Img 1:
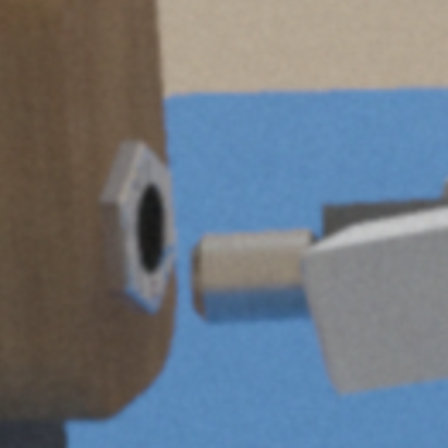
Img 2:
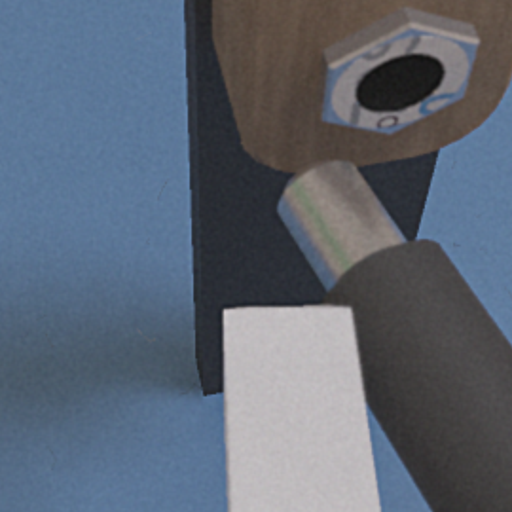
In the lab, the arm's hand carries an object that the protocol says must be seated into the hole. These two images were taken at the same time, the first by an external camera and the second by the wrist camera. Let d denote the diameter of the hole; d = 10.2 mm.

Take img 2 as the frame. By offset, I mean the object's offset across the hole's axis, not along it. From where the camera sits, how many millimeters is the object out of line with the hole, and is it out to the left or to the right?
12 mm, to the left
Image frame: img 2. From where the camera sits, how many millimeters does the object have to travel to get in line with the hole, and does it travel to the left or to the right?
12 mm, to the right
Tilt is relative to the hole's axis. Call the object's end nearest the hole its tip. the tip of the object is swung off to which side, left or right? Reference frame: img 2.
left
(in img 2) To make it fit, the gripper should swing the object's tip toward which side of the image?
Right
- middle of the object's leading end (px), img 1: x=192, y=280
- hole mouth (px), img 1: x=151, y=228
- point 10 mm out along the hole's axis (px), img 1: x=237, y=229
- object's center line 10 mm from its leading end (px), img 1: x=287, y=275
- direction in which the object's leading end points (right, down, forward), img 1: [-0.99, 0.04, 0.11]
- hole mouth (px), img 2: x=399, y=83
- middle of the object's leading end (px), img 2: x=310, y=181
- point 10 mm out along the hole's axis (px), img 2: x=429, y=156
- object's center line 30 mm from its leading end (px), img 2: x=471, y=425
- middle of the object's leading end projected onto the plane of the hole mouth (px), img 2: x=290, y=117
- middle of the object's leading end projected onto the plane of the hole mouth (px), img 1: x=115, y=280
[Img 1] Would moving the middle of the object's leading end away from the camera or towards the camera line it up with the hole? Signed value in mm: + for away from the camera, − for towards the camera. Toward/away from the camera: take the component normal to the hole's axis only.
11
